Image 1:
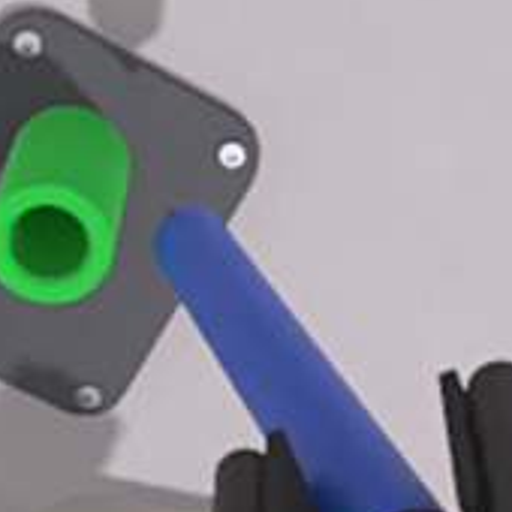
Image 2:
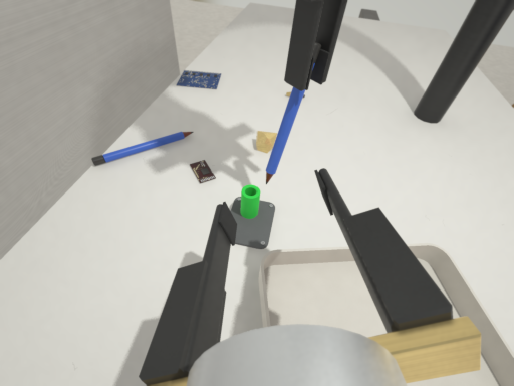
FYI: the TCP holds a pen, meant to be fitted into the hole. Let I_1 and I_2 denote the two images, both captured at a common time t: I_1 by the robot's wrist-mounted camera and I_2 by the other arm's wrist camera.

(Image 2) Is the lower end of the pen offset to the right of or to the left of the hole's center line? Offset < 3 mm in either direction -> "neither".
Right
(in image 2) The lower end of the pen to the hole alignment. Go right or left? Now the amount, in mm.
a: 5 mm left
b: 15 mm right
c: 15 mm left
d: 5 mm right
c
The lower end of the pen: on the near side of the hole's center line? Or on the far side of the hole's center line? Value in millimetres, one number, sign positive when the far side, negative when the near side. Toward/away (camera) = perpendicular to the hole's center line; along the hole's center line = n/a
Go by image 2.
12
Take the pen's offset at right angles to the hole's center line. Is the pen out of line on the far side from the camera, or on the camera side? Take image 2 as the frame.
On the far side from the camera, 12 mm.
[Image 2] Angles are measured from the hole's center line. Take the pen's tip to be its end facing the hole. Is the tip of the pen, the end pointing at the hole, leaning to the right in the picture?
No
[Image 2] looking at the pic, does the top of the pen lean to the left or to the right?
right
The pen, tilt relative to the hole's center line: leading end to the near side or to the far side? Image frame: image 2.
Near side
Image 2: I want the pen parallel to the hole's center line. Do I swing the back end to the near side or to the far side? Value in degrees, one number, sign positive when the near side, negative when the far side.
11
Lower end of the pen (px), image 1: (169, 213)
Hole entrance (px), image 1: (47, 244)
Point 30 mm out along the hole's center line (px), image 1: (23, 332)
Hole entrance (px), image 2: (250, 191)
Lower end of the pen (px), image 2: (265, 184)
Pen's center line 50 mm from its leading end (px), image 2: (280, 141)
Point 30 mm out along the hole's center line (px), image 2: (252, 169)
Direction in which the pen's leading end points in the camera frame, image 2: [-0.25, 0.77, 0.58]
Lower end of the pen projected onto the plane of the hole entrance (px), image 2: (265, 184)
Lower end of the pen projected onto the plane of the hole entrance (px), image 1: (170, 212)
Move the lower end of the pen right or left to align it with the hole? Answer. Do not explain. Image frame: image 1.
Left
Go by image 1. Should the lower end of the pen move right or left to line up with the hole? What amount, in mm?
Left, 16 mm
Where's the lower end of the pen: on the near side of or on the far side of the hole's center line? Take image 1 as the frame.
Near side
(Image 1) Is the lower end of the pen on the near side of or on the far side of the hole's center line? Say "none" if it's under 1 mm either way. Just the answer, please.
Near side
